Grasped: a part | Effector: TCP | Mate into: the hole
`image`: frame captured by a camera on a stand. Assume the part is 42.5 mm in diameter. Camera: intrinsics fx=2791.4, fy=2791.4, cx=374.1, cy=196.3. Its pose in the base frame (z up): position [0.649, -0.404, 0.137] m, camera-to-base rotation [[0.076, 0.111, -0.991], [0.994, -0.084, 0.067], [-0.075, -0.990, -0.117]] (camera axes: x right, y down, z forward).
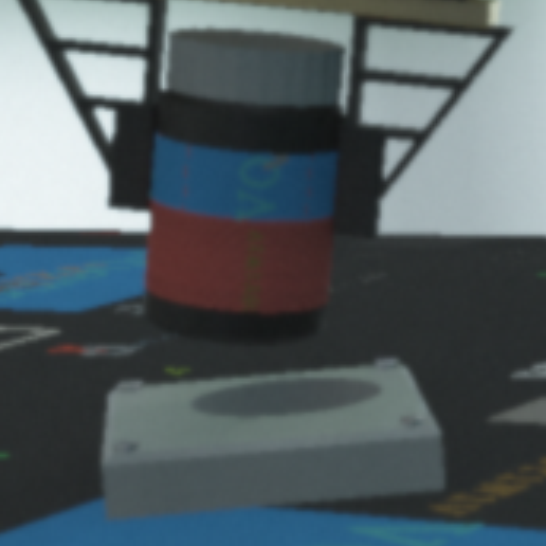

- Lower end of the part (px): [233, 326]
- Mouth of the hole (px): [285, 396]
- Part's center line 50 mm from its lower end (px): [251, 113]
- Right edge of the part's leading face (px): [316, 332]
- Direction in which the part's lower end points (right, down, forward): [-0.09, 0.98, 0.16]
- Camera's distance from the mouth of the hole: 66.5 cm
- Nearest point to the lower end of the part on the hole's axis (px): [279, 313]
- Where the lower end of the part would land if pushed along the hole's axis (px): [240, 411]

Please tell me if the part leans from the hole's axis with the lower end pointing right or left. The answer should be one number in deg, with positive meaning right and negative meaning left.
-9

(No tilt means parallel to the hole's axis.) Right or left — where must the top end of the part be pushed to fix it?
It must be pushed to the left.

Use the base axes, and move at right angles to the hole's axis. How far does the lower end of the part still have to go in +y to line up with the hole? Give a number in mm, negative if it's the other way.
11.1

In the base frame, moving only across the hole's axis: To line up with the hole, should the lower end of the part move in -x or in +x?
-x

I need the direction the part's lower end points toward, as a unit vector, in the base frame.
[-0.06, -0.16, -0.99]

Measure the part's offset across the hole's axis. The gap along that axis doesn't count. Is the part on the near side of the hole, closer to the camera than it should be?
Yes

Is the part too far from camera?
No

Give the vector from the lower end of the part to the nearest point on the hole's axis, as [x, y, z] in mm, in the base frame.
[-13.4, 11.1, 0.0]

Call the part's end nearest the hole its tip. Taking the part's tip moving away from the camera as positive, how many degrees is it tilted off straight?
3°

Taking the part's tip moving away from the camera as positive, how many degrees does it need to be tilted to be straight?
-3°
